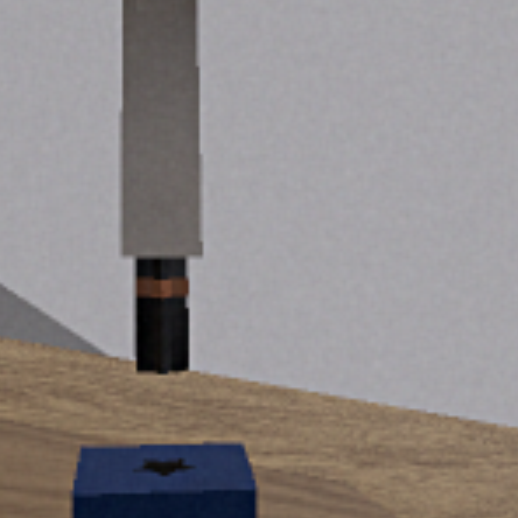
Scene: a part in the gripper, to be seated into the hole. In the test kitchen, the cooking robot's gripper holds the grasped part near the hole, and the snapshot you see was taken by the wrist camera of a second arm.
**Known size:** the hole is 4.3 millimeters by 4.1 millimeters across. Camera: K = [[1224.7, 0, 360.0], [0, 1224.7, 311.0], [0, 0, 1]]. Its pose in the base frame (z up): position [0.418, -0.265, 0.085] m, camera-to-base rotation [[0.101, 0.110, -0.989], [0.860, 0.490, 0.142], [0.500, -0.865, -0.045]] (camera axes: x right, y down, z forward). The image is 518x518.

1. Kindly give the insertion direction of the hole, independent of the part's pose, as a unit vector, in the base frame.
[-0.04, 0.49, -0.87]
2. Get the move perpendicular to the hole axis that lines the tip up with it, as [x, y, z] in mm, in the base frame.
[0.0, 0.1, 0.1]
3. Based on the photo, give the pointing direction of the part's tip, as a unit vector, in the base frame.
[-0.03, 0.49, -0.87]
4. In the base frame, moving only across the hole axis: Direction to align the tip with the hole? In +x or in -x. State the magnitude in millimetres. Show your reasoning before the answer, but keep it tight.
Move right ≈ 0.1 mm, along [-0.06, 0.87, 0.49]
Move away from the camera ≈ 0.0 mm, along [-1.00, -0.07, 0.00]
x: 0.1 × -0.06 + 0.0 × -1.0 = 0.0 mm
=> 0.0 mm
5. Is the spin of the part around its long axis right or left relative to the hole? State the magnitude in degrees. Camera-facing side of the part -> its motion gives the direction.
Unclear from this view: somewhere between 17 degrees left and 15 degrees right. I'd look again from closer, or from another side.
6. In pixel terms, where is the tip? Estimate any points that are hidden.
x=162, y=370
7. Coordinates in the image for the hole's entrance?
x=164, y=466
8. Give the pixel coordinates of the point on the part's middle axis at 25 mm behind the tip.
x=159, y=22
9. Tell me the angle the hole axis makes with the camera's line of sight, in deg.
74 degrees
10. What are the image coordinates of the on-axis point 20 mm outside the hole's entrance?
x=162, y=197
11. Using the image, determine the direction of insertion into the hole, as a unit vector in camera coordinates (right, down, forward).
[-0.02, 0.99, 0.15]
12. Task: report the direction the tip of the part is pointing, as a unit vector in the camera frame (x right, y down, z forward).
[-0.02, 0.99, 0.14]
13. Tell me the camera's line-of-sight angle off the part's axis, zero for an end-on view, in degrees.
79 degrees
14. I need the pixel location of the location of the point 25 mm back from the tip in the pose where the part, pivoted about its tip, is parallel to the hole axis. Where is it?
x=159, y=22
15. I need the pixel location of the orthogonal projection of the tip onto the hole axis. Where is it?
x=163, y=370
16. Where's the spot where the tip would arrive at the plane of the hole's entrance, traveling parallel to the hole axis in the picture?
x=162, y=466
